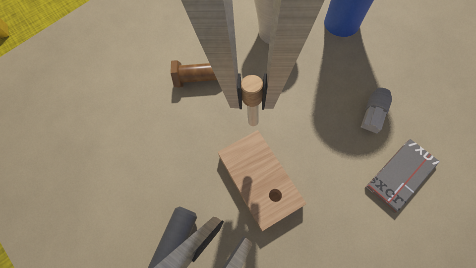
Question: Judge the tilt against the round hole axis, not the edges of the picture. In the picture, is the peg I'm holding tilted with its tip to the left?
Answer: No
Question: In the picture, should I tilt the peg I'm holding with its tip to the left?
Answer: Yes
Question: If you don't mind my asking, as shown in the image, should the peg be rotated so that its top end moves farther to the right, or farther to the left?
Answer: Its top end should move 2° farther to the right.
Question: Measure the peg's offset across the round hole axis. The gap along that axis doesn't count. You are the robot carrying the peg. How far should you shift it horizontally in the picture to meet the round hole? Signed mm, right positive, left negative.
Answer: +20 mm
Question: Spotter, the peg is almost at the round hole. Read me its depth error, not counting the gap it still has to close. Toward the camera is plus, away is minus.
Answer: -32 mm
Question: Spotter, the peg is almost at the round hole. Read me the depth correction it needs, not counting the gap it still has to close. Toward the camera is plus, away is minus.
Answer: +32 mm
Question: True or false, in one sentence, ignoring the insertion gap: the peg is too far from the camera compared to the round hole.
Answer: True, it is too far from the camera.
